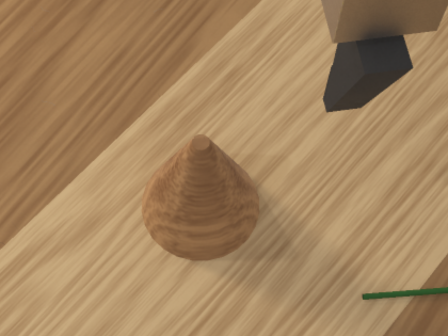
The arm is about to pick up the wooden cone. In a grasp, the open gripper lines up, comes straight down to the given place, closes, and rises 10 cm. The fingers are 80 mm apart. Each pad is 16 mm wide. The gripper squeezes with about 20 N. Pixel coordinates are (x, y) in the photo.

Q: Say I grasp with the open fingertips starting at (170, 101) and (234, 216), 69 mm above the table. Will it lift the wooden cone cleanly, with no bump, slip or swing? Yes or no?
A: Yes
